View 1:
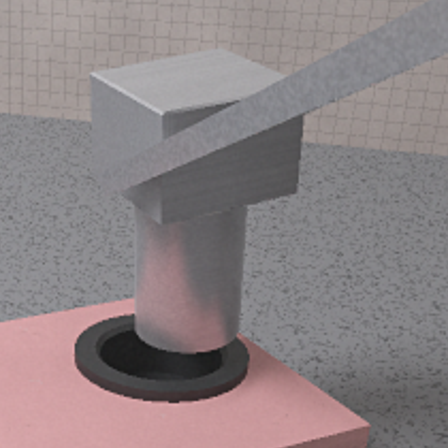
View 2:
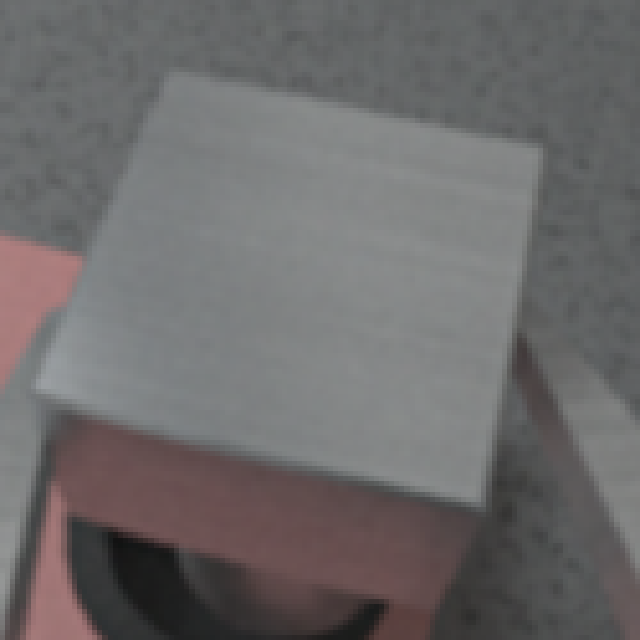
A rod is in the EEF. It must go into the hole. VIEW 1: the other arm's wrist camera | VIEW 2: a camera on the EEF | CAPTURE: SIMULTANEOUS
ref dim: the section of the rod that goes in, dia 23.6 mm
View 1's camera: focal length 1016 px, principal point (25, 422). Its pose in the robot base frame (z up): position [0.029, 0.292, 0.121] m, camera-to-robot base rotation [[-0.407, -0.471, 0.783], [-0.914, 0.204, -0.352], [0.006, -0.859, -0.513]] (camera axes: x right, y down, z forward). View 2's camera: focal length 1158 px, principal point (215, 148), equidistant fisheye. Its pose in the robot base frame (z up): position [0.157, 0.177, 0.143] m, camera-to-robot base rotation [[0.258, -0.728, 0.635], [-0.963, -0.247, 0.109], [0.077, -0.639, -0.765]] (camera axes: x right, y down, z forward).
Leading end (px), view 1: (187, 325)
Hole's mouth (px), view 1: (161, 349)
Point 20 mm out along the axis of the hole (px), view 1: (168, 267)
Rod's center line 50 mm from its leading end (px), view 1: (193, 107)
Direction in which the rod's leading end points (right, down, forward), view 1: [0.06, 0.82, 0.57]
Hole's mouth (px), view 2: (235, 532)
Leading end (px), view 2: (285, 537)
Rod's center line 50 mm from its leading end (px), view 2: (305, 306)
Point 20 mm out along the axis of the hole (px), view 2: (253, 463)
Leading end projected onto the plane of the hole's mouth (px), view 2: (279, 554)
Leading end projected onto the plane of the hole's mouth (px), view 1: (184, 347)
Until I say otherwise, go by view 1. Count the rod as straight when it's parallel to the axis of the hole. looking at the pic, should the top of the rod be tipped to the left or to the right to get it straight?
right
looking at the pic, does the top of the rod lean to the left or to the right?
left
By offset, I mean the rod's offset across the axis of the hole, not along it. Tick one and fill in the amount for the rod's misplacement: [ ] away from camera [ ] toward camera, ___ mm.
Away from camera, 2.1 mm
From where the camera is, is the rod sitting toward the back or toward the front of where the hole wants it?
back
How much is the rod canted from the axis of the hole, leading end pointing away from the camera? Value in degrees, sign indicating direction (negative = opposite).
5
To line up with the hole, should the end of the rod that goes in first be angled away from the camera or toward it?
toward
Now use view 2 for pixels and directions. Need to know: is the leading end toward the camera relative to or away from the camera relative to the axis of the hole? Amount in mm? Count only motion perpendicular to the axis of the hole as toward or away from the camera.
Toward, 1.0 mm
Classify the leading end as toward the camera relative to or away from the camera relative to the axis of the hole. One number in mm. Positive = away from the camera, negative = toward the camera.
-1.0
